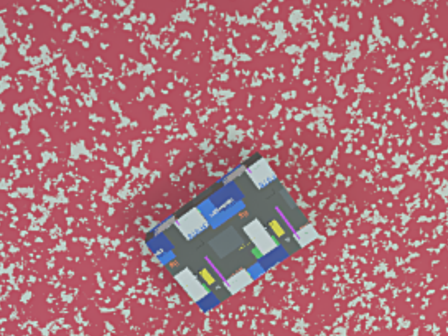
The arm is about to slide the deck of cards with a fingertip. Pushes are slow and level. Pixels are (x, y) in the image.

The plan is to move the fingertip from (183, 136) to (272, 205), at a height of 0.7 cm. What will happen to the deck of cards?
It slides, and turns clockwise by about 35° (seen from above).
